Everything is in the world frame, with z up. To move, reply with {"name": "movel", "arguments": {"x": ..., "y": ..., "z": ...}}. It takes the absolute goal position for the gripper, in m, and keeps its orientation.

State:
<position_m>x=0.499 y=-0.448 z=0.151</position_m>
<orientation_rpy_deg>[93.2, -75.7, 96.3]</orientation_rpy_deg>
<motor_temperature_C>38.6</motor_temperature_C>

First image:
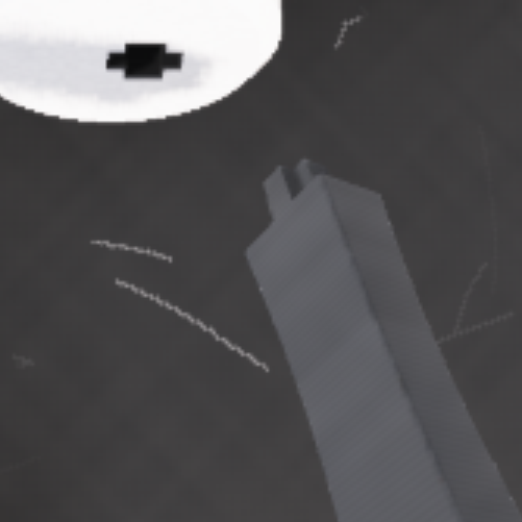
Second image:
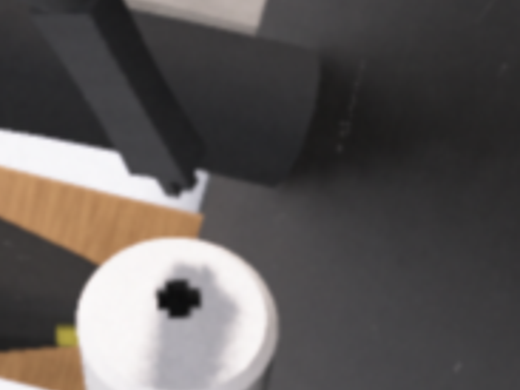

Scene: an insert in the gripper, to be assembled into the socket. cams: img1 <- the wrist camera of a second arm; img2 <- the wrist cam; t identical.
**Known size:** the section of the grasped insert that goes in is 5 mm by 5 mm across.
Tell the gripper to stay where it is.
{"name": "movel", "arguments": {"x": 0.499, "y": -0.448, "z": 0.151}}
